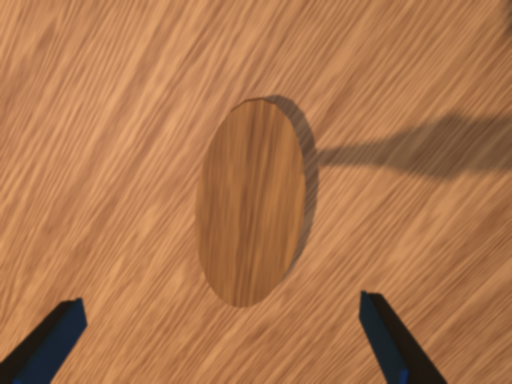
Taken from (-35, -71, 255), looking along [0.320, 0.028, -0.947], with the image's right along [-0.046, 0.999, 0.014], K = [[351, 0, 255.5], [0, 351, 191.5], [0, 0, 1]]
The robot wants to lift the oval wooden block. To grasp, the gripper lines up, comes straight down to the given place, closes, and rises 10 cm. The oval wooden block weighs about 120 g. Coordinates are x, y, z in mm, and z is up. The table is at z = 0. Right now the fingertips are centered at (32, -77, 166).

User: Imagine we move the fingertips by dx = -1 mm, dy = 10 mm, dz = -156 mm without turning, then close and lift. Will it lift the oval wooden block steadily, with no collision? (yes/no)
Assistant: yes

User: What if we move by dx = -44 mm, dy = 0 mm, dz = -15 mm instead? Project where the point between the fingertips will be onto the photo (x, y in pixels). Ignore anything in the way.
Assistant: (228, 153)

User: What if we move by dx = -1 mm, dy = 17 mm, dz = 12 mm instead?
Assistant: (284, 334)

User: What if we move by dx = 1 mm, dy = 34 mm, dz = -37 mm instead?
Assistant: (313, 254)
